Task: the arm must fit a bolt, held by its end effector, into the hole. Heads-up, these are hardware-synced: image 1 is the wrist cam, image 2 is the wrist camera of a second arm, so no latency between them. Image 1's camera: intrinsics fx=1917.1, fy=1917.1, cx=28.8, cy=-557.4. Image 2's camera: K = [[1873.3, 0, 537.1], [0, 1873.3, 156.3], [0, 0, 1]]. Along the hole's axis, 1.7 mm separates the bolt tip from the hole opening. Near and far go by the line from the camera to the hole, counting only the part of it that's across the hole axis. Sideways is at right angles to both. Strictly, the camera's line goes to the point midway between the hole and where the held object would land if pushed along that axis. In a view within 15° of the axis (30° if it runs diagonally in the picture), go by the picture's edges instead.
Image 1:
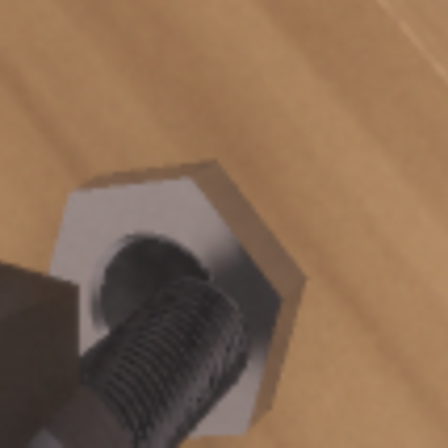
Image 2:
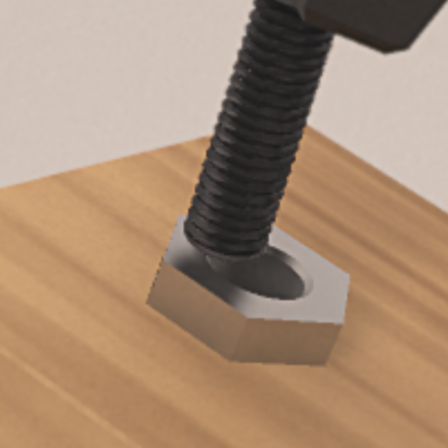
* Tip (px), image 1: x=198, y=334
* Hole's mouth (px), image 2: x=259, y=267
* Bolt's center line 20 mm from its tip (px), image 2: x=283, y=52
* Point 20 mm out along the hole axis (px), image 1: x=23, y=412
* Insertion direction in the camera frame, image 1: [0.47, 0.07, 0.88]
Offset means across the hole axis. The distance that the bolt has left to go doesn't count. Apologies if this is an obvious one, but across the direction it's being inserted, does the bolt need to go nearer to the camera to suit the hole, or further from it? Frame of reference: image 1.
further
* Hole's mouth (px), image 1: x=155, y=309
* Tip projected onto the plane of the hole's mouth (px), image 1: x=208, y=326
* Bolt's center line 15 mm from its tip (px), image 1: x=120, y=410
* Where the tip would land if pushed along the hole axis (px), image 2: x=217, y=256
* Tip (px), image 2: x=223, y=241
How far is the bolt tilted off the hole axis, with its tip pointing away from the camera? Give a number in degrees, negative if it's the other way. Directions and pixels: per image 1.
4
